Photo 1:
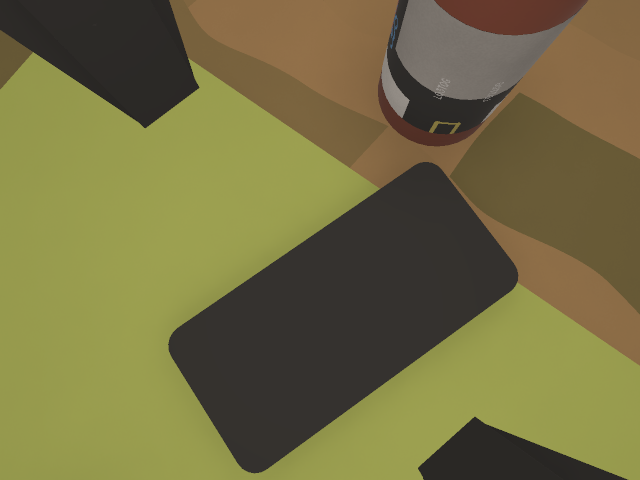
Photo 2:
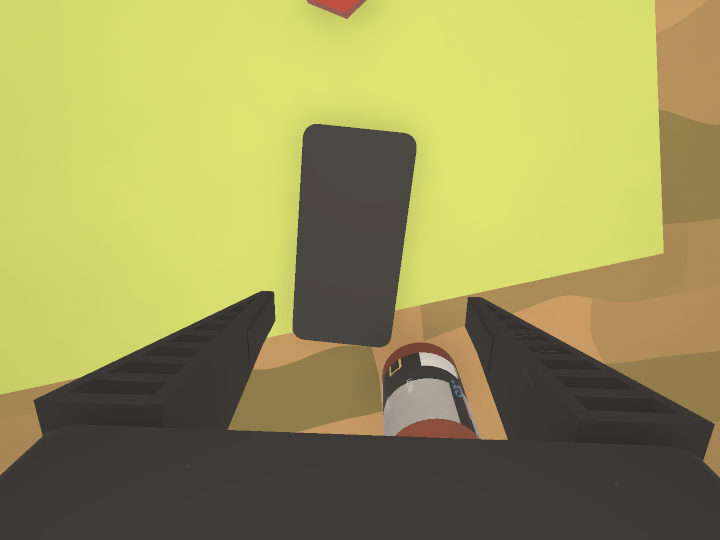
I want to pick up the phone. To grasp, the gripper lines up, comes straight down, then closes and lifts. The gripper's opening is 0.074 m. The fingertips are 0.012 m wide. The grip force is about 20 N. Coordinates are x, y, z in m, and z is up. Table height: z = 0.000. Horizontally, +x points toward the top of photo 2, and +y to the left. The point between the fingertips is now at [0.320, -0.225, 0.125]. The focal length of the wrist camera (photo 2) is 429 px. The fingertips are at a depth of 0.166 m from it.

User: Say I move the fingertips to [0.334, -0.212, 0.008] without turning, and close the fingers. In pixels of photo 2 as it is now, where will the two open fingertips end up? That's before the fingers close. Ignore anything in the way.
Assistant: [293, 214] and [409, 217]

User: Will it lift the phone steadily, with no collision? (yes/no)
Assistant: no

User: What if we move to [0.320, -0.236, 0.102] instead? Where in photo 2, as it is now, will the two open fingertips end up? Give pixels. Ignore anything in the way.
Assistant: [311, 285] and [480, 290]

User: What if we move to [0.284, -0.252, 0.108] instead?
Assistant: [348, 366] and [513, 371]

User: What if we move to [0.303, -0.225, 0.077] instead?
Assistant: [298, 300] and [444, 304]

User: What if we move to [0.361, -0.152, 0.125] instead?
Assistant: [70, 199] and [272, 203]
